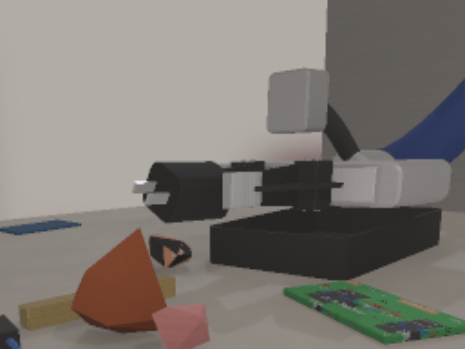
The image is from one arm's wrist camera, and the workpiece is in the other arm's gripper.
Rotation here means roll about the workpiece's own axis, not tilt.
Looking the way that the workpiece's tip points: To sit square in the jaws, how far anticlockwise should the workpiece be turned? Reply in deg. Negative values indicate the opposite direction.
-27
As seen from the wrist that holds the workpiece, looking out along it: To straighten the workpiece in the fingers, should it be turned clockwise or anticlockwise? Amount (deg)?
clockwise, 27 deg
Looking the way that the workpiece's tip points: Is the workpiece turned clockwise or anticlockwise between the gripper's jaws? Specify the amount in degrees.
anticlockwise, 27 deg
